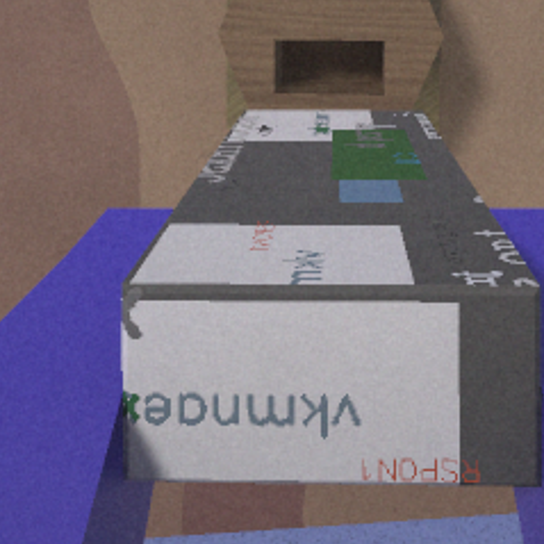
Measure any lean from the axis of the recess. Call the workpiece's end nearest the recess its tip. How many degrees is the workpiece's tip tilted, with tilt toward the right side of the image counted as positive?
-2°
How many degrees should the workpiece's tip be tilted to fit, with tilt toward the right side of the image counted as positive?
2°
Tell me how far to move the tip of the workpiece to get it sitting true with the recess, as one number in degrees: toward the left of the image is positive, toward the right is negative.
-2°
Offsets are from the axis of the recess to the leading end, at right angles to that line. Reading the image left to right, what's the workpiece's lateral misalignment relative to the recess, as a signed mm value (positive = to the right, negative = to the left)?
+3.9 mm
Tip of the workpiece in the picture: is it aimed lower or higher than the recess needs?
lower
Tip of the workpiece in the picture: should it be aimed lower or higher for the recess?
higher
